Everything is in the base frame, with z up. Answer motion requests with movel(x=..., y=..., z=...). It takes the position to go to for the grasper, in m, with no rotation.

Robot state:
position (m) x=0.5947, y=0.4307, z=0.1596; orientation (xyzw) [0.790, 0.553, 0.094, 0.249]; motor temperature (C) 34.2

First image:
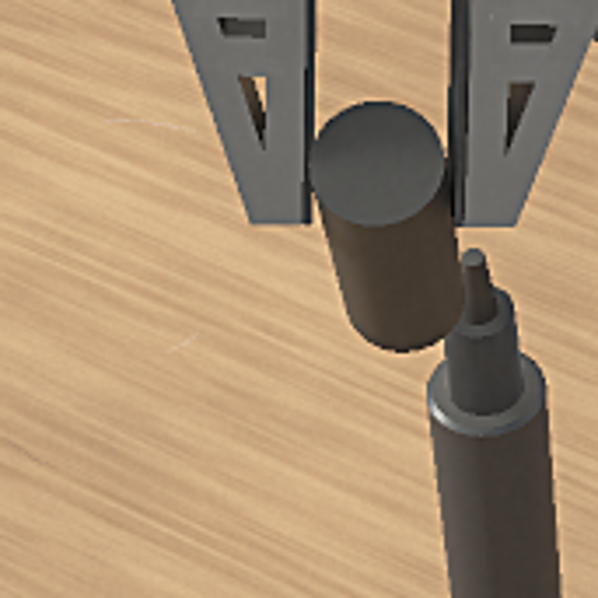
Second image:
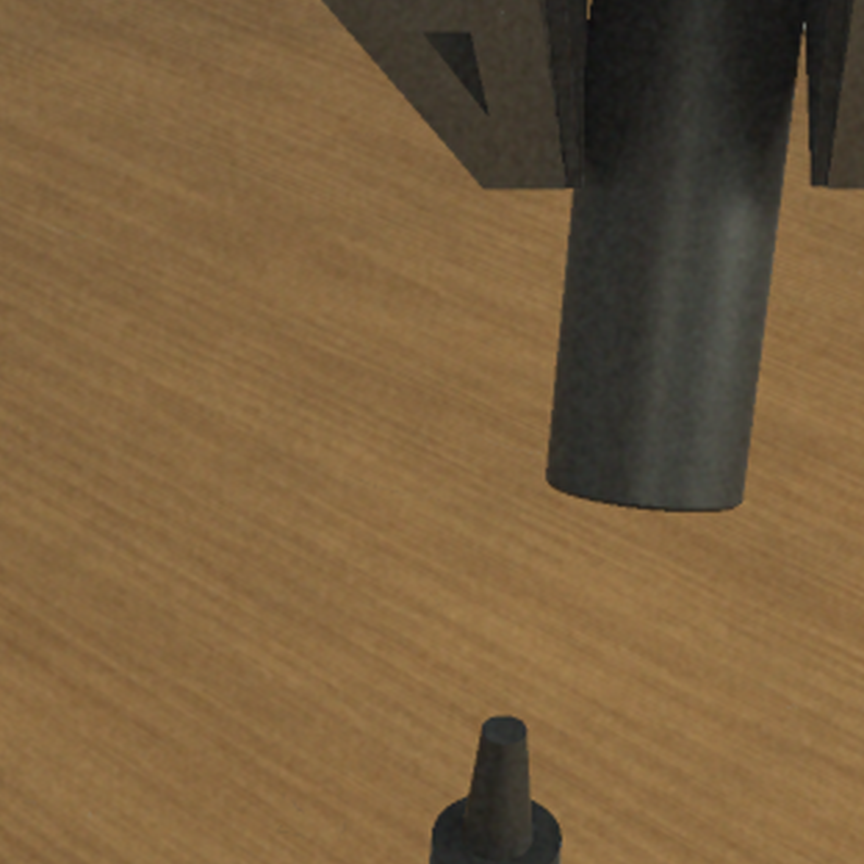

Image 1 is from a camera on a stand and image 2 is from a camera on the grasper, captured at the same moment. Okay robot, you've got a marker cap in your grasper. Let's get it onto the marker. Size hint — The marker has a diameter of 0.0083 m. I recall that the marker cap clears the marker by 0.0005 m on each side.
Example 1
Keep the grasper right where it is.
movel(x=0.5947, y=0.4307, z=0.1596)
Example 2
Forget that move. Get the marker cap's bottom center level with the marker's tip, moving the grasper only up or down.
movel(x=0.5947, y=0.4307, z=0.1513)
